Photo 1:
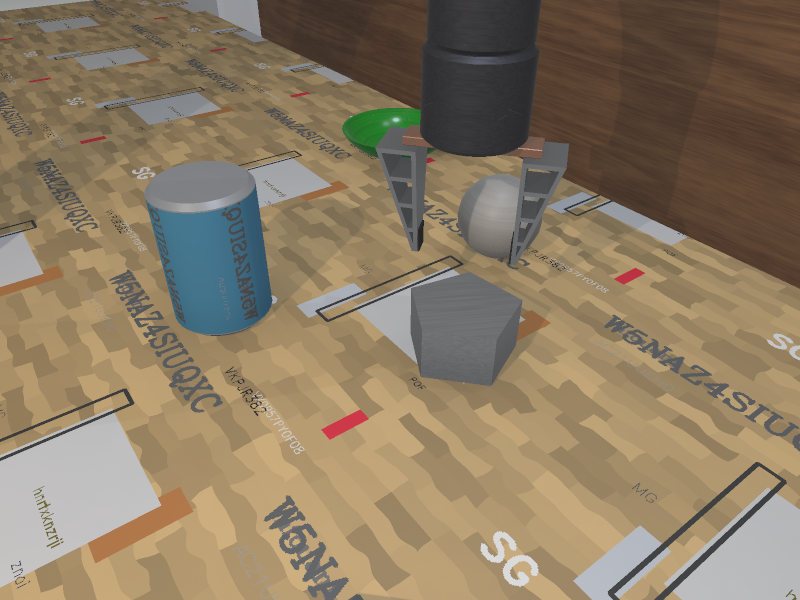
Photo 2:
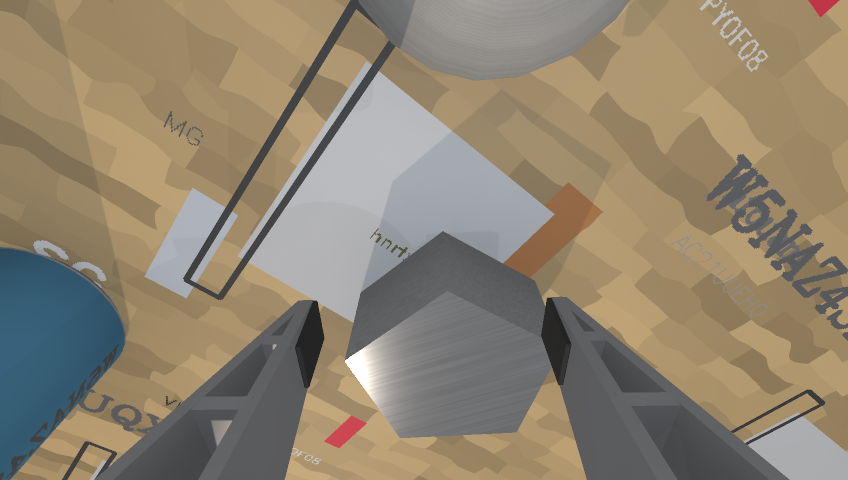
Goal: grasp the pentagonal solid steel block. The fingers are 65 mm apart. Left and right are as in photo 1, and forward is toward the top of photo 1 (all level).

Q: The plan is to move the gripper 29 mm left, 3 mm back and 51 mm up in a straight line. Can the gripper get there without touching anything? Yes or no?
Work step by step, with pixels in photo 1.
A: Path of the gripper's tip: [464, 252] to [426, 191]
Height above the table: 56 mm to 107 mm
Nothing is in the way.
Answer: Yes
